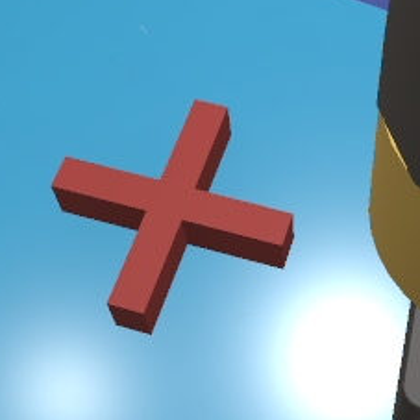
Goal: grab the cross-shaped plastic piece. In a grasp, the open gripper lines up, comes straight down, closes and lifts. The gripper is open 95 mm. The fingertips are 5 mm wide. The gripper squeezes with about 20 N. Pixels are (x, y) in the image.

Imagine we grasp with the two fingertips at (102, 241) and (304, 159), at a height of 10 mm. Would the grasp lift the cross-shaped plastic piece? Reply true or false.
true
